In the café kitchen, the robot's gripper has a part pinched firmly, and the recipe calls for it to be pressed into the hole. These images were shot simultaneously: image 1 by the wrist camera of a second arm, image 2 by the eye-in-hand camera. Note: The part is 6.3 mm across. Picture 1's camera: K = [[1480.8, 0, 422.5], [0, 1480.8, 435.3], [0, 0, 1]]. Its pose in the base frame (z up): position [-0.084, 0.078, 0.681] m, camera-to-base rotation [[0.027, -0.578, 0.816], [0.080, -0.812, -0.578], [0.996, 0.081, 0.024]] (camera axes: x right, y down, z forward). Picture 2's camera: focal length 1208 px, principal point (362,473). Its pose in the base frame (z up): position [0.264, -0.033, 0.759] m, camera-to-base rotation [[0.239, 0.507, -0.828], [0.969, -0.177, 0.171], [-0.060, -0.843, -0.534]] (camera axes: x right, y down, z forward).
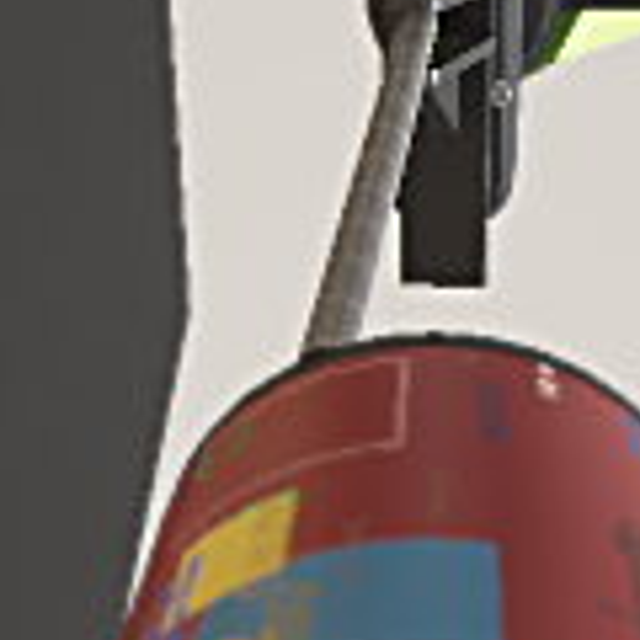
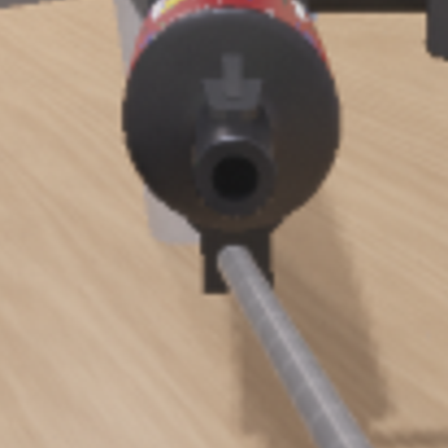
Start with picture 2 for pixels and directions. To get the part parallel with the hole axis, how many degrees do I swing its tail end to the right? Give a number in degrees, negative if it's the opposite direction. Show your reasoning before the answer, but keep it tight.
Tip at (234,261)
50 mm back along its center line: (292,359)
If it were straight, that would be at (238,388)
The difference has a component of 54.2 px to the right
At about 6.67 px/mm, that's 54.2 / 6.67 = 8.1 mm
Its tail end leans asin(8.1 / 50) = 9° that way, so its tip points to the left
So: -9
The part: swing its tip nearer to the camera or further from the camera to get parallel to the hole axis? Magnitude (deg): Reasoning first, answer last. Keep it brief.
Tip at (234,261)
50 mm back along its center line: (292,359)
If it were straight, that would be at (238,388)
The difference has a component of 24.3 px nearer to the camera
At about 6.0 px/mm, that's 24.3 / 6.0 = 4.0 mm
Its tail end leans asin(4.0 / 50) = 5° that way, so its tip points further from the camera
So: 5° nearer
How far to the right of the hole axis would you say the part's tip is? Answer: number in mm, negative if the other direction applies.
-0.9
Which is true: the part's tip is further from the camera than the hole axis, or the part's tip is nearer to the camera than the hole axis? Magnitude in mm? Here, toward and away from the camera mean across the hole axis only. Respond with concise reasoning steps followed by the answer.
Picture 2: tip at (234,261), hole at (235,178)
Picture 1: tip at (323,370), hole at (438,400)
Let g be the gap along the axis, d the offset away from picture 2's camera, and s the offset to the right in picture 2
s ≈ -0.9 mm
In picture 2 it looks 14.8 mm out along the axis: 0.31 g + 0.95 d + 0.01 s = 14.8
In picture 1 it looks 3.0 mm out along the axis: 0.44 g - 0.01 d + 0.9 s = 3.0
Solving: g = 8.9 mm, d = 12.7 mm
So: 12.7 mm further
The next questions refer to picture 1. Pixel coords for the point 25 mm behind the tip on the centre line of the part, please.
(354,257)
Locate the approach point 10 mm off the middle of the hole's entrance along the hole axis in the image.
(439,360)
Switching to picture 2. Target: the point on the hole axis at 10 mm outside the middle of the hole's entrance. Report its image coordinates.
(236,196)
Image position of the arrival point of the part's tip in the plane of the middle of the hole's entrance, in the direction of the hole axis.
(233,244)
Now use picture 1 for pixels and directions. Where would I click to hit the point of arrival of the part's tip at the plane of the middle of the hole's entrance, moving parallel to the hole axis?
(317,405)
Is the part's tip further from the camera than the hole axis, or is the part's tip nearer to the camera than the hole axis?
further
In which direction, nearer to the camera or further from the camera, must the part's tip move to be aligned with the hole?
nearer
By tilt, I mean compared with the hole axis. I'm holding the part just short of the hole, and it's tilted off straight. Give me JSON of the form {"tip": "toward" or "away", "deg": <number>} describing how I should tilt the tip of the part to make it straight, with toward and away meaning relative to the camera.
{"tip": "toward", "deg": 10}
